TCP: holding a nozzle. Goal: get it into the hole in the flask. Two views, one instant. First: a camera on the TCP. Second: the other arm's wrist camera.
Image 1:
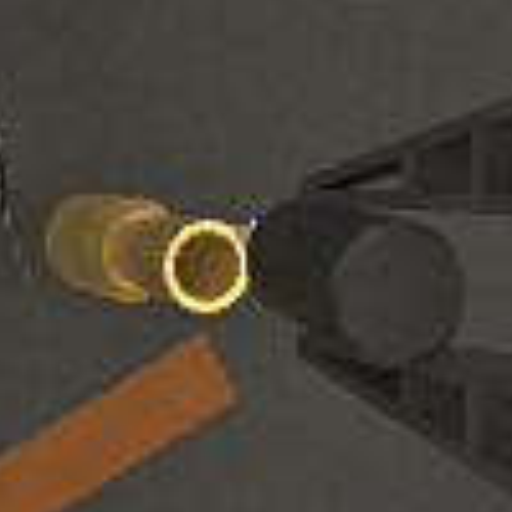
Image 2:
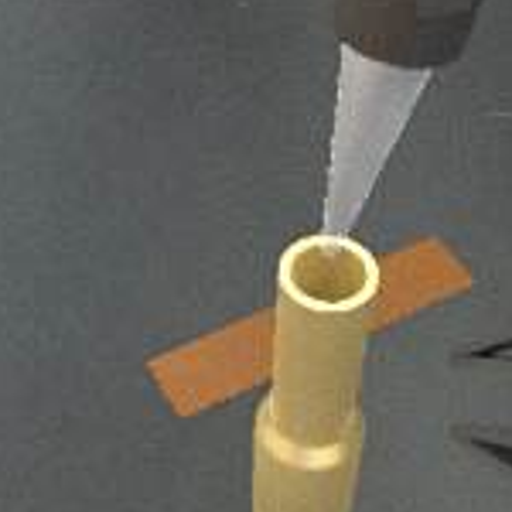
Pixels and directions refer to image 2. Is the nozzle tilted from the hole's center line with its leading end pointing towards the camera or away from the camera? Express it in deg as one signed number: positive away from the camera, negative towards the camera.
-3

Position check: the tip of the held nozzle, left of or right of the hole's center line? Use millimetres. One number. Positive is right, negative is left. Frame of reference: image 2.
0

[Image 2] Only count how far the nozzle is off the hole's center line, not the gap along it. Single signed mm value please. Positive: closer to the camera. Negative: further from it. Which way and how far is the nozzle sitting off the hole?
6

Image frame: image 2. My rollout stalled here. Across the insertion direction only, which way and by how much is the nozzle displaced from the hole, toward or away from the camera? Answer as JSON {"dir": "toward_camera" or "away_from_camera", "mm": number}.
{"dir": "toward_camera", "mm": 6}
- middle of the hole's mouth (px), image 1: [207, 266]
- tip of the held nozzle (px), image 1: [239, 233]
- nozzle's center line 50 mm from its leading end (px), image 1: [327, 267]
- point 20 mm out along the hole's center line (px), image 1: [249, 275]
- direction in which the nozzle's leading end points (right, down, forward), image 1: [-0.14, -0.04, 0.99]
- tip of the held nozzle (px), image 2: [328, 251]
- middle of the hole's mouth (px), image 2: [328, 272]
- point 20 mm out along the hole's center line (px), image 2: [339, 181]
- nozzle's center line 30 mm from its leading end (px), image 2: [379, 83]
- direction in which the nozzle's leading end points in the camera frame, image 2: [-0.19, 0.64, 0.74]
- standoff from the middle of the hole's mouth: 12 mm
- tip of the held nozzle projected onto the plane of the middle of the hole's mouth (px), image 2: [322, 303]
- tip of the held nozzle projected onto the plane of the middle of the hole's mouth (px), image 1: [214, 229]
